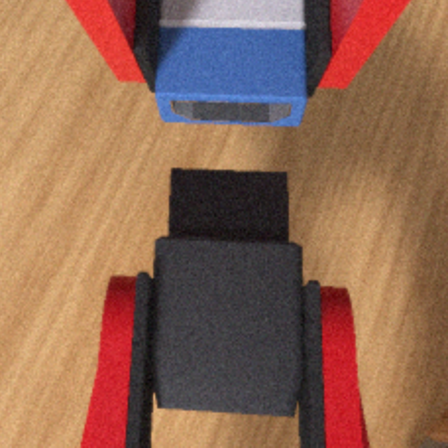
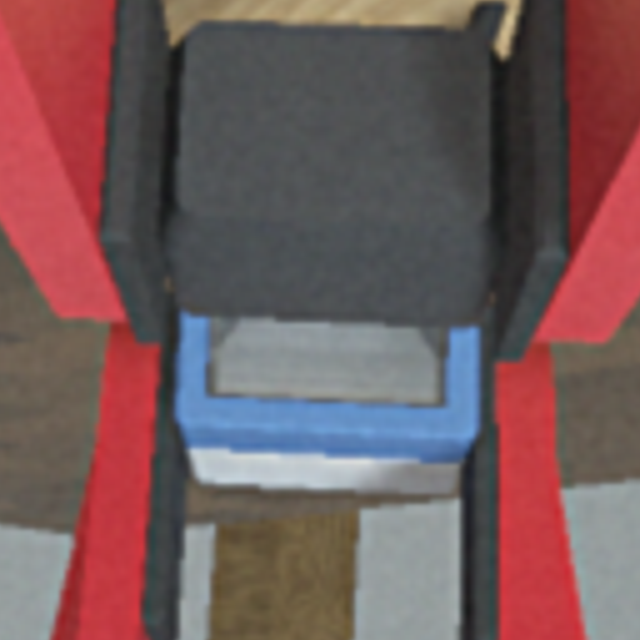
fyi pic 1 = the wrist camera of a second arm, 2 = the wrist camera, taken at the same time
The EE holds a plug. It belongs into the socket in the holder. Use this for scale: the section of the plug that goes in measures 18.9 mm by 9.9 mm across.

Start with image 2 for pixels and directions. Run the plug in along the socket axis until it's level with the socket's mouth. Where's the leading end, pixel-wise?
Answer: (330, 293)

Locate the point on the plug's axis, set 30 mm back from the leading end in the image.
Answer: (333, 142)

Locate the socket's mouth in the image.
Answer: (327, 337)

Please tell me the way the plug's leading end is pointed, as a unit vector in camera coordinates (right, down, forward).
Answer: [0.09, 0.36, 0.93]

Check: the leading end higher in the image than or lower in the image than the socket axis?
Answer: Higher

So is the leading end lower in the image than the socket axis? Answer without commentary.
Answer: No

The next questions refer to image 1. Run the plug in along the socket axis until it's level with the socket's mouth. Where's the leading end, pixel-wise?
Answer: (229, 118)

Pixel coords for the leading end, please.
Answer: (228, 176)

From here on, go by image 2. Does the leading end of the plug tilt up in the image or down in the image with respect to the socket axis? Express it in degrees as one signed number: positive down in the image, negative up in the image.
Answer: 0

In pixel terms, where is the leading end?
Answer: (331, 262)

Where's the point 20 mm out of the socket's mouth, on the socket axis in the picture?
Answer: (329, 275)

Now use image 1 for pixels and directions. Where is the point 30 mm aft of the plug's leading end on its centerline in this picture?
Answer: (225, 377)

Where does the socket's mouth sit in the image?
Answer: (230, 111)

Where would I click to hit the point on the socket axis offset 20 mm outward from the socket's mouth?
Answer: (228, 235)
